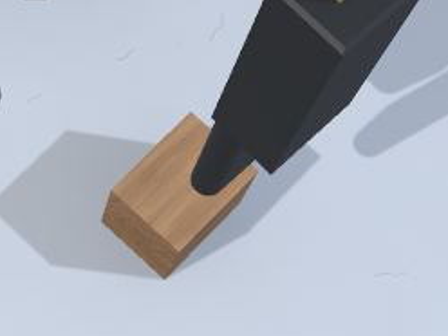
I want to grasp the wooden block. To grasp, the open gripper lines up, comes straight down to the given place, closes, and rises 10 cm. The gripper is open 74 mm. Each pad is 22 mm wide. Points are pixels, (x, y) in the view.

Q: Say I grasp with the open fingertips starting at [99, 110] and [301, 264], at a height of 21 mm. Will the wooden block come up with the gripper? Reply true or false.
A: true
